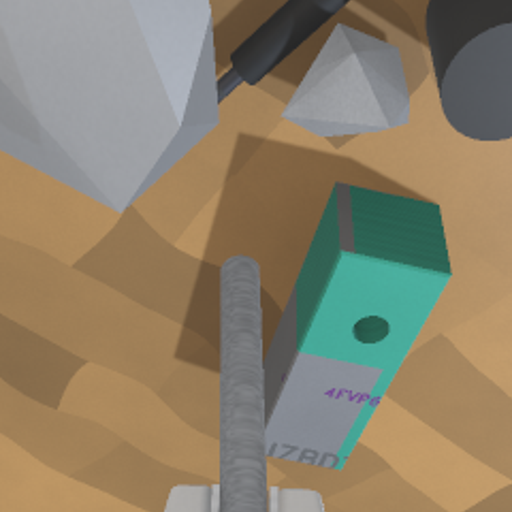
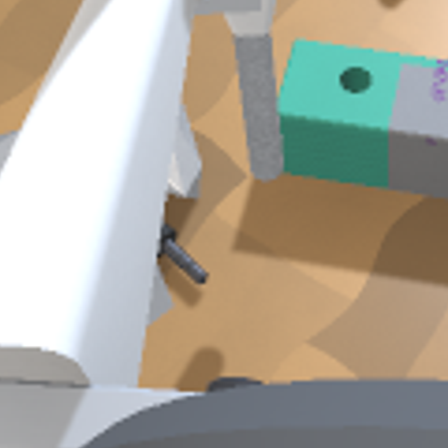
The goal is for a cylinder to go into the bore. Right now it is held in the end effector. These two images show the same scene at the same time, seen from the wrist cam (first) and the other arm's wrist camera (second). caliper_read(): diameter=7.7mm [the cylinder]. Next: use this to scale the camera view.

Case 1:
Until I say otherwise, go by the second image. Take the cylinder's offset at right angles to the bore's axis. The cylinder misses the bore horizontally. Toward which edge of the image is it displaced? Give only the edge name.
left
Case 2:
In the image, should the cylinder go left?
No
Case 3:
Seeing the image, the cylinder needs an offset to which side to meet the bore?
The right
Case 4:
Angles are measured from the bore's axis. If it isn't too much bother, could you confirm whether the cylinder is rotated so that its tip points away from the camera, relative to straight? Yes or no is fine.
No
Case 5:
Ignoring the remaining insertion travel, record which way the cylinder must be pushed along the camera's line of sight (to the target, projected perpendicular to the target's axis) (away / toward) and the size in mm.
Away, 28.6 mm
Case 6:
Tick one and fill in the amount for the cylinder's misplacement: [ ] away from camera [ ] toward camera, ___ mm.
Toward camera, 28.6 mm
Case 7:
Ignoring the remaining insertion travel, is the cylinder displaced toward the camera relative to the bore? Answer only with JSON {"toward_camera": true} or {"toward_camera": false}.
{"toward_camera": true}
